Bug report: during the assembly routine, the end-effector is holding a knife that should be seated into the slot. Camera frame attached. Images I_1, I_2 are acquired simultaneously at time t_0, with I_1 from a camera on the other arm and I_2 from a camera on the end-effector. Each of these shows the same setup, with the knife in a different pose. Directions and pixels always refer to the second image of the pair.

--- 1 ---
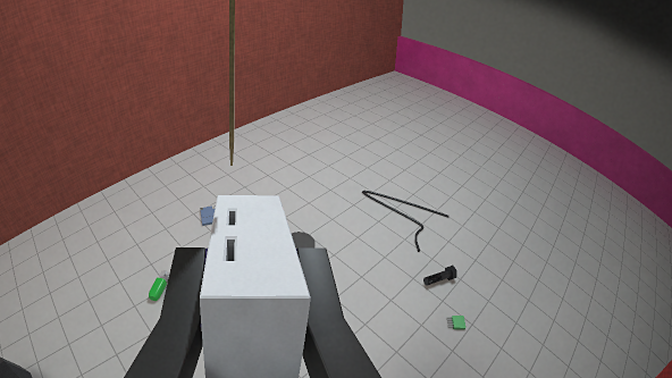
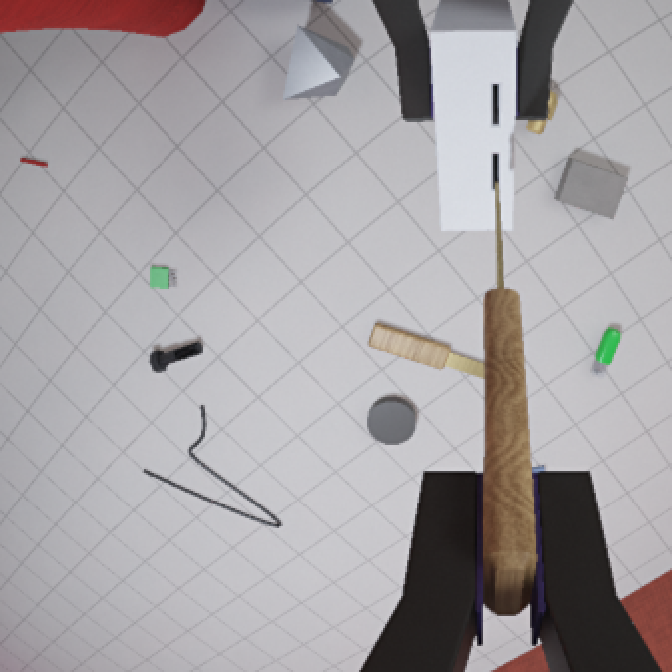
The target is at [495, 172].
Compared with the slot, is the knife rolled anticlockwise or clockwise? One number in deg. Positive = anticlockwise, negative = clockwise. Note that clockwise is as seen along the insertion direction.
0

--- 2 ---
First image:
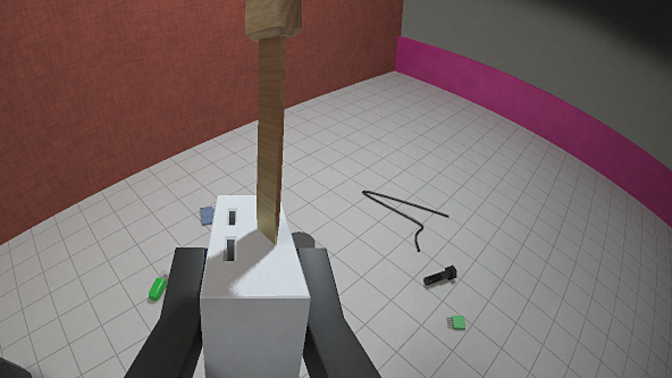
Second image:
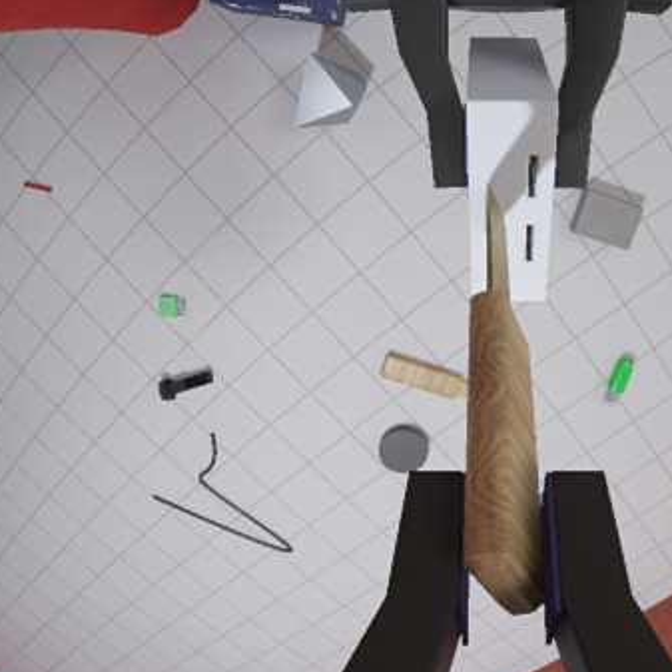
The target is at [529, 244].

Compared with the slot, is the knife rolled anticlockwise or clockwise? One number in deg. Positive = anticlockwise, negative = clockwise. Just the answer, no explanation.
+21

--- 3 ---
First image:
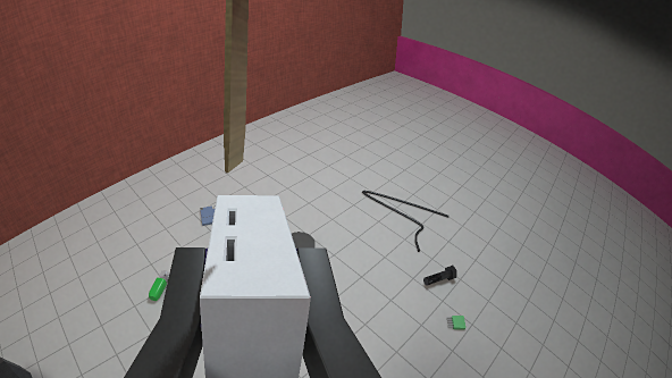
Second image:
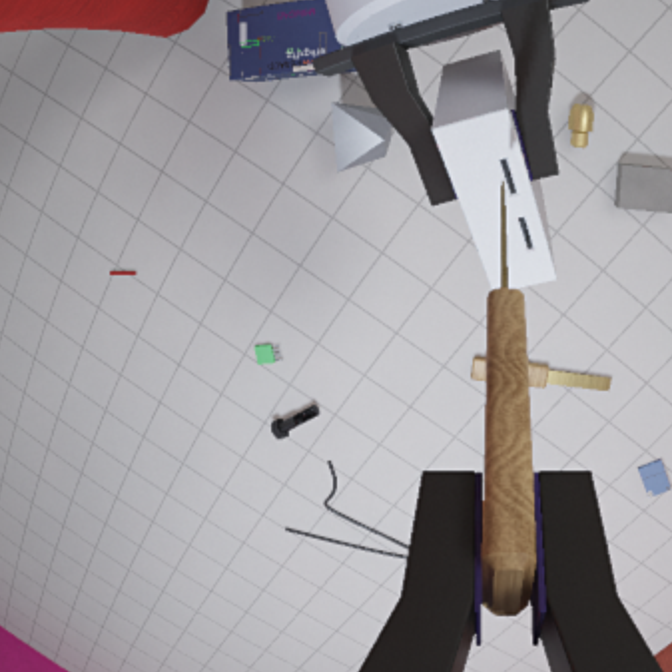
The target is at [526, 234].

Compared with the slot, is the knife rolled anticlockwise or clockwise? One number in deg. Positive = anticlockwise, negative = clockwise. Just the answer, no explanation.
-16

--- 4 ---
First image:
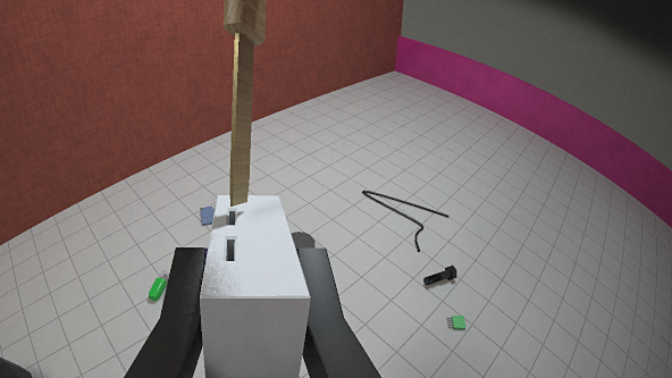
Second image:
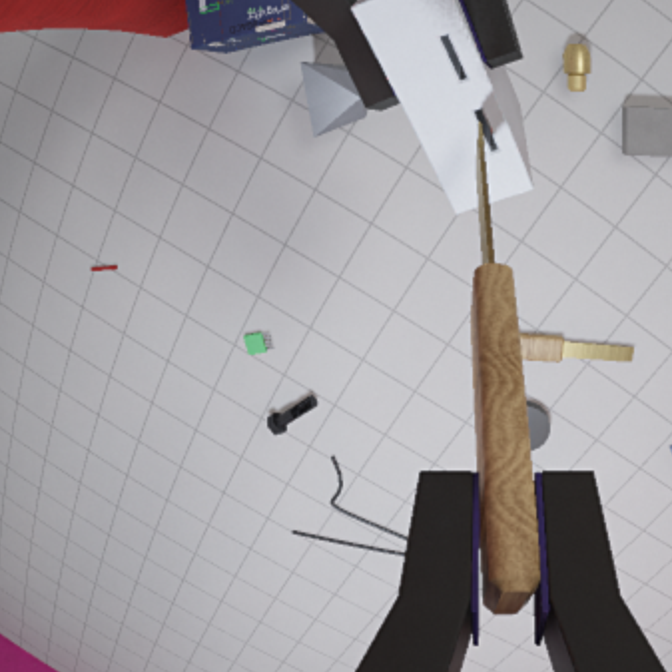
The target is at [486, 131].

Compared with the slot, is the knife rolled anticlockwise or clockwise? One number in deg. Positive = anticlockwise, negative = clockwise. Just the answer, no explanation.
-24
